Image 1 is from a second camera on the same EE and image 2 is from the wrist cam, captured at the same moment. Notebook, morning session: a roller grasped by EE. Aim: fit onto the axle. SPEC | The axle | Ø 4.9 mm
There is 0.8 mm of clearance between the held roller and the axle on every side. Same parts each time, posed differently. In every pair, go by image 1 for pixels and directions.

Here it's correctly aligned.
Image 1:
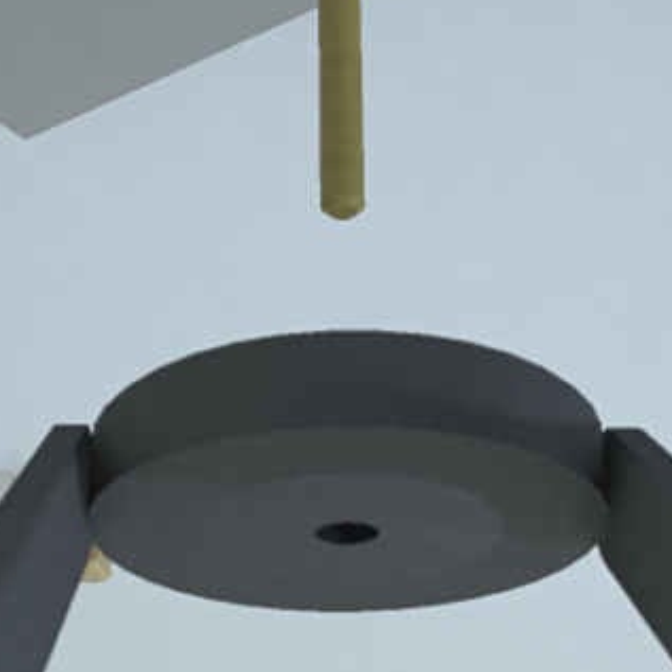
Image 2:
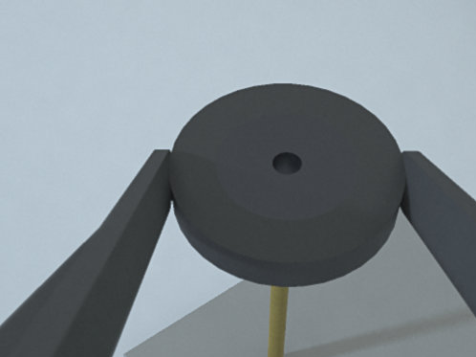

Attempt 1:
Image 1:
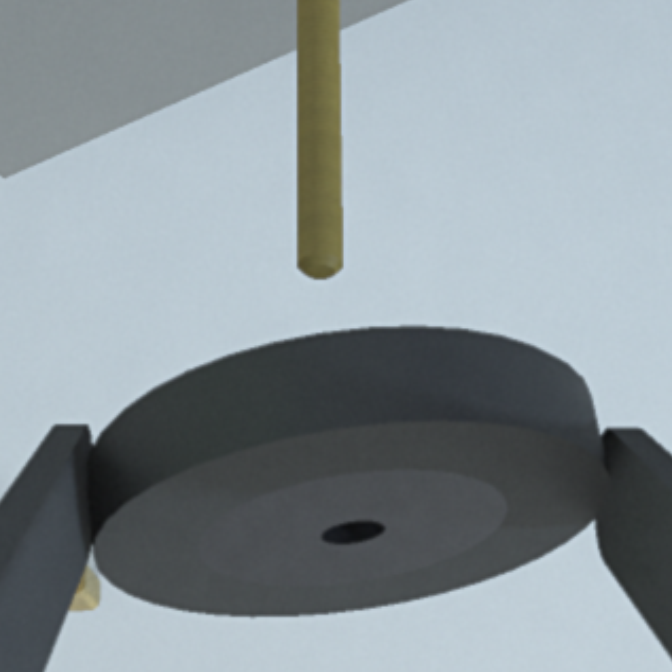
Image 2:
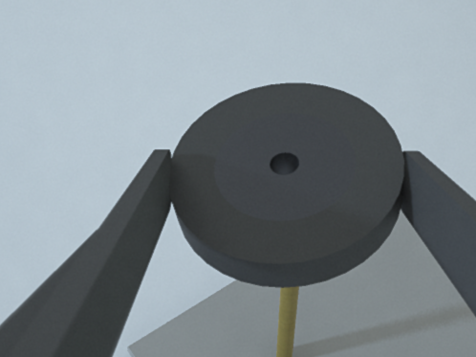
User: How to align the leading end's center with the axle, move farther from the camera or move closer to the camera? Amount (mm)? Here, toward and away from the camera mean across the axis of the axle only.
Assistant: 2.1 mm closer

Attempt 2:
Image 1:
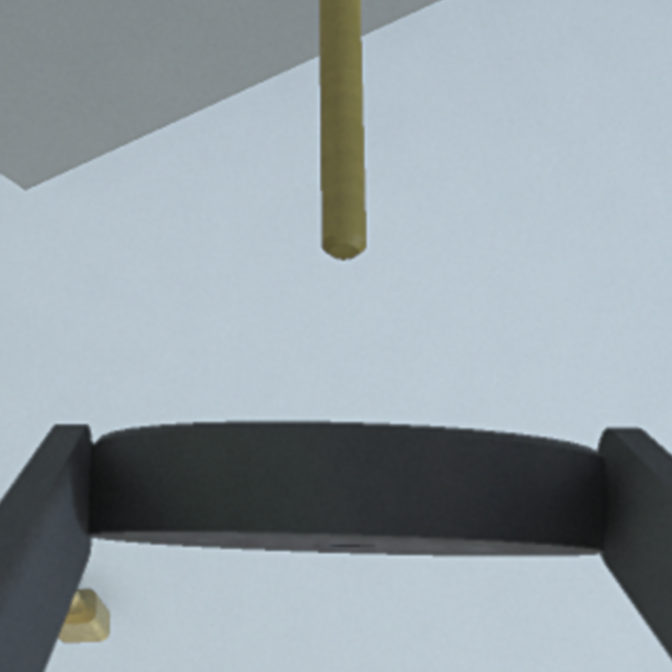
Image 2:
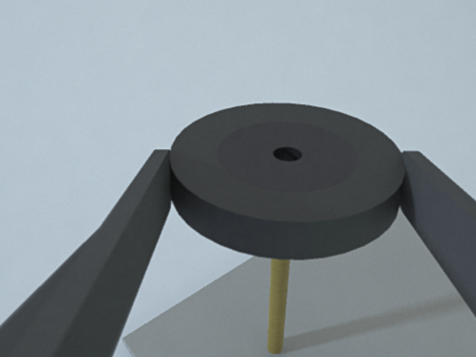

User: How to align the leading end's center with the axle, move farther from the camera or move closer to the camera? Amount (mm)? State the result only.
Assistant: 0.2 mm farther

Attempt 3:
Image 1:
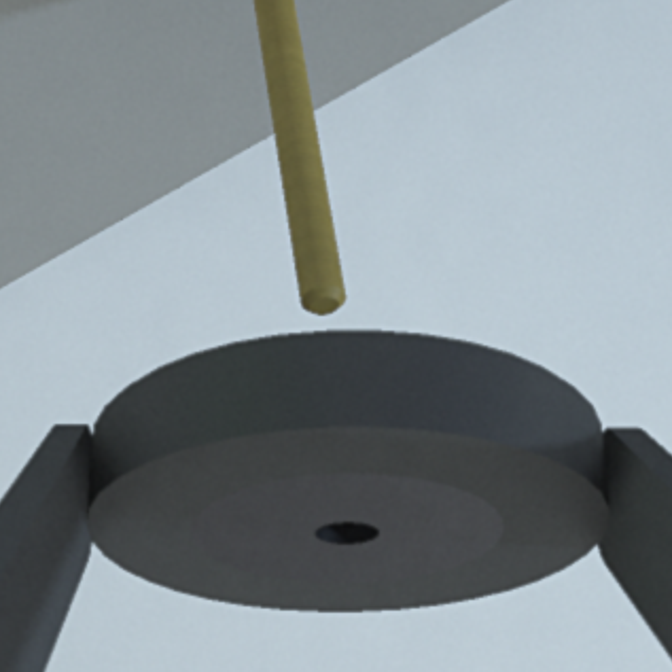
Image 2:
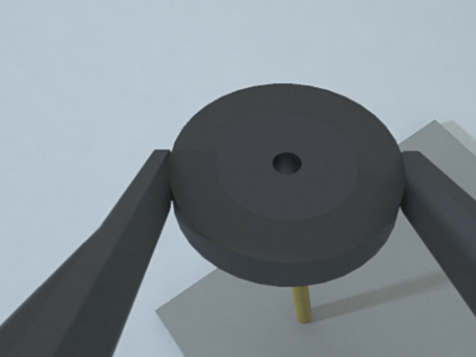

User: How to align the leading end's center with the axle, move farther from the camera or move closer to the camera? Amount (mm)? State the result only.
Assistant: 1.4 mm closer

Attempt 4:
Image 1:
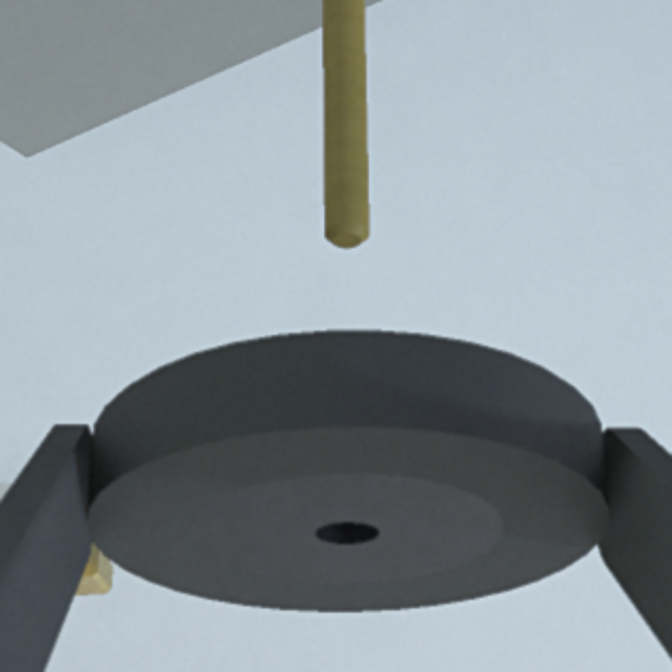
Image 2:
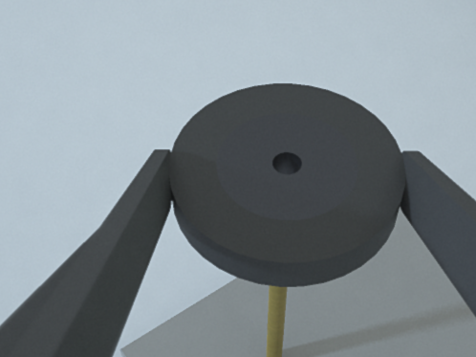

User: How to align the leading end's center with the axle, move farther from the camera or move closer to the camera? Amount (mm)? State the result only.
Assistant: 0.3 mm closer
